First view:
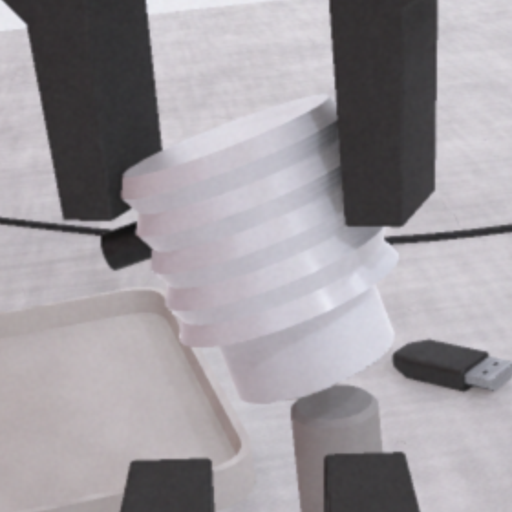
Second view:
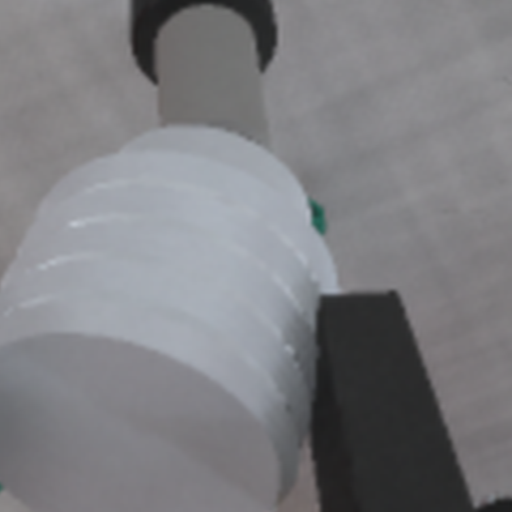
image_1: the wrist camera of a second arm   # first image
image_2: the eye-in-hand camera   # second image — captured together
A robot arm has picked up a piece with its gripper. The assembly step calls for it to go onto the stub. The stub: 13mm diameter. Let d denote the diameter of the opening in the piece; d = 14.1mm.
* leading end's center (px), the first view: [316, 365]
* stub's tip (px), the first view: [333, 401]
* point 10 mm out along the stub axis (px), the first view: [328, 338]
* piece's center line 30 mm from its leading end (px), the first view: [241, 174]
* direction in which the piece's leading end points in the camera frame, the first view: [0.36, 0.92, 0.15]
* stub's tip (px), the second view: [218, 168]
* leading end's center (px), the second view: [206, 211]
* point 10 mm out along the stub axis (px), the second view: [224, 226]
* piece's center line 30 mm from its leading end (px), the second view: [133, 405]
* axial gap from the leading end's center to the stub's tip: 6 mm
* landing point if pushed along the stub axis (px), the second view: [202, 176]
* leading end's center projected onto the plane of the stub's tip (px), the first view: [320, 404]

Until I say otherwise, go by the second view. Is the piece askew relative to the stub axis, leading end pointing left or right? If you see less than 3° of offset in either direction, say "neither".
right

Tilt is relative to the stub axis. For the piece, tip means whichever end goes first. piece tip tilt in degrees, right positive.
17

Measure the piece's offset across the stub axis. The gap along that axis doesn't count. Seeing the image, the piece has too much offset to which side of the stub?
The left

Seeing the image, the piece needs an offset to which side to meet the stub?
The right

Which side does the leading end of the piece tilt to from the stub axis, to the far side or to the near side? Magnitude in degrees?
far side, 3°

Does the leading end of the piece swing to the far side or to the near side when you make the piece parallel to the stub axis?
near side

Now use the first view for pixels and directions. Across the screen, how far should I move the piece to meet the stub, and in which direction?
2 mm to the right

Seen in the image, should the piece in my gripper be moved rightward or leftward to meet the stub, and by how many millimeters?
Rightward, 2 mm

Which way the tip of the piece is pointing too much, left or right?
It points too much to the right.

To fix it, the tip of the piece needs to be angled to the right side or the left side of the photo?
It needs to be angled to the left side.
